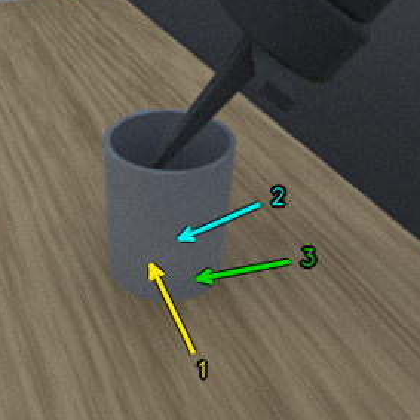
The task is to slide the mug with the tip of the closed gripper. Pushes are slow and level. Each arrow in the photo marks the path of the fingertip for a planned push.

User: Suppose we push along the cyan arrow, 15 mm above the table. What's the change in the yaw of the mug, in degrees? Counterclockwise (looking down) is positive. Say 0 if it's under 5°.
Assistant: -14
